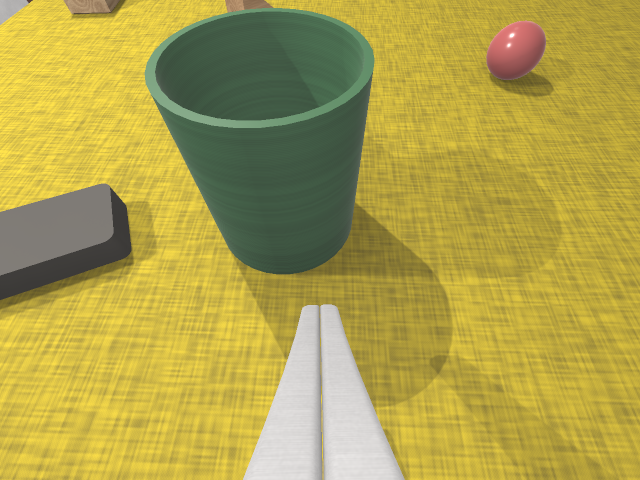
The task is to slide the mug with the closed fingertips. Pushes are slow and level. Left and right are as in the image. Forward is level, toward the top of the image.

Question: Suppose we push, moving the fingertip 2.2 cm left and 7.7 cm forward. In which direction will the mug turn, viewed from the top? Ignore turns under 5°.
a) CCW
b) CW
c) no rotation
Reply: c
